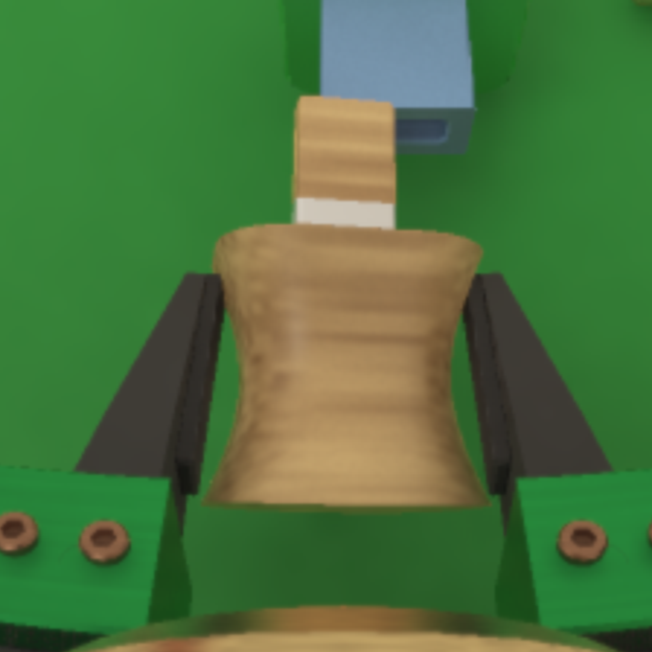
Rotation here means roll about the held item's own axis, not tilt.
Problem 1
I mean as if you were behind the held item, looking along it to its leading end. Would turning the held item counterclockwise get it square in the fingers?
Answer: Yes
